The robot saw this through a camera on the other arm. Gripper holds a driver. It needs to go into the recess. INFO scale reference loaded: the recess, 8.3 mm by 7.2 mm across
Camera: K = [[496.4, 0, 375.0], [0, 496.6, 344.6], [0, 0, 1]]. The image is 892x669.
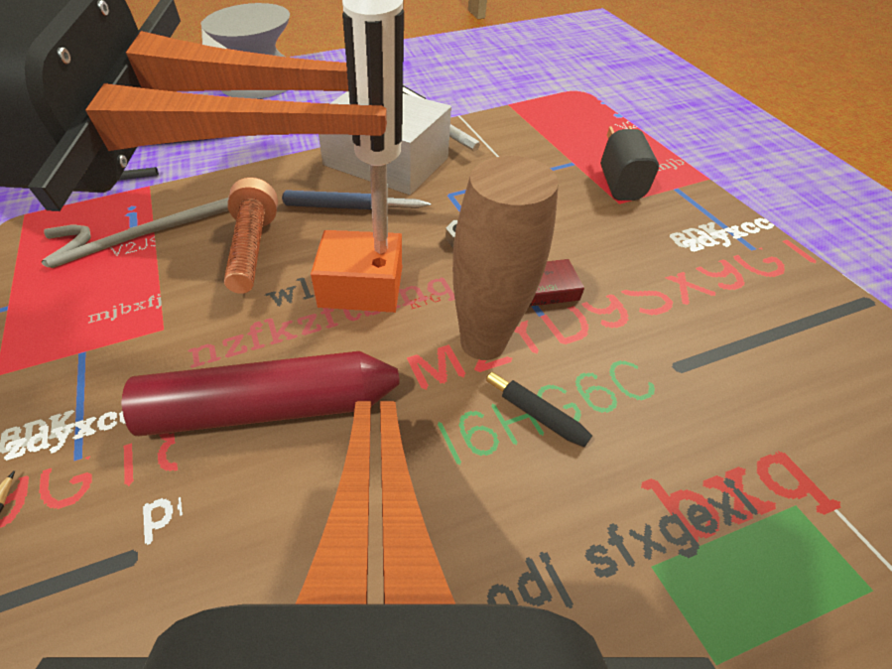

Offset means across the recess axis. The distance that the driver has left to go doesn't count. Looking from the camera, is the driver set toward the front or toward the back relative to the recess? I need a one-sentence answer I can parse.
It is set toward the back.
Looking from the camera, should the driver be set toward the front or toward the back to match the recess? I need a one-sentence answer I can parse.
It should be set toward the front.
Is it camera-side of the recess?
No.
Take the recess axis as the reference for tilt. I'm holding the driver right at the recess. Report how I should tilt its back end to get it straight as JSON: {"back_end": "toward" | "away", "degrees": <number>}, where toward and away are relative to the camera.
{"back_end": "away", "degrees": 7}
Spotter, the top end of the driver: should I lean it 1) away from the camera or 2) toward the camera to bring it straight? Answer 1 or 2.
1
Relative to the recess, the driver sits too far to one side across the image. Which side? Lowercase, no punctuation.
right
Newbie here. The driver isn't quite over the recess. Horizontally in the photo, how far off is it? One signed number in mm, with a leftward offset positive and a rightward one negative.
-1.4 mm
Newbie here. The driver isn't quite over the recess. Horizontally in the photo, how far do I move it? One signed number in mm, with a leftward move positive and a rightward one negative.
+1.4 mm
